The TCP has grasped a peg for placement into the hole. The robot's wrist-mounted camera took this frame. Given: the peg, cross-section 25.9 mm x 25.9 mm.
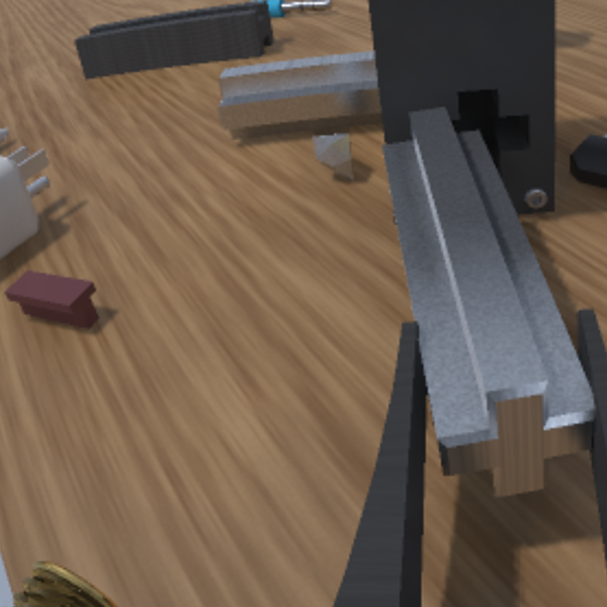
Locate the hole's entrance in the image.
(480, 135)
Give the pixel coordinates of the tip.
(431, 151)
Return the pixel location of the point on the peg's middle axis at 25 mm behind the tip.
(446, 196)
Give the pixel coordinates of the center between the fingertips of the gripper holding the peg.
(500, 344)
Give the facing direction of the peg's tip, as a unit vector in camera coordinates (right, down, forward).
[-0.13, -0.66, 0.74]
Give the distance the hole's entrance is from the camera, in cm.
20.5 cm
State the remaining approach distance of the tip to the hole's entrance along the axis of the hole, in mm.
2.1 mm
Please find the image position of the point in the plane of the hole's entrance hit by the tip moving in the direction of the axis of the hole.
(431, 147)
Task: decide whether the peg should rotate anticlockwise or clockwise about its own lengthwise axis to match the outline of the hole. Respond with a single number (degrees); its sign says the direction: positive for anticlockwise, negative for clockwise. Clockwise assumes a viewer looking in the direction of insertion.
-2
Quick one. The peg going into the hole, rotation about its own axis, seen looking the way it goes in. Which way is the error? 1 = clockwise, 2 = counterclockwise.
2
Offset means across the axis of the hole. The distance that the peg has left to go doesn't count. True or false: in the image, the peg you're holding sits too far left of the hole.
True
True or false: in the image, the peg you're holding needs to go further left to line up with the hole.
False
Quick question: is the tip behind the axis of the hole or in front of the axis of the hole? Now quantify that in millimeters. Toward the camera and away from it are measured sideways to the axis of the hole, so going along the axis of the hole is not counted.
behind, 1.0 mm
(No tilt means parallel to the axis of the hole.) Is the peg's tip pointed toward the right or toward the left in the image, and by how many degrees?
Toward the left, 5°
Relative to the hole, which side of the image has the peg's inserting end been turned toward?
Left
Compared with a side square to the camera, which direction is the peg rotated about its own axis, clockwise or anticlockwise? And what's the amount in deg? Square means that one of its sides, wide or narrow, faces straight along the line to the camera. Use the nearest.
clockwise, 9°
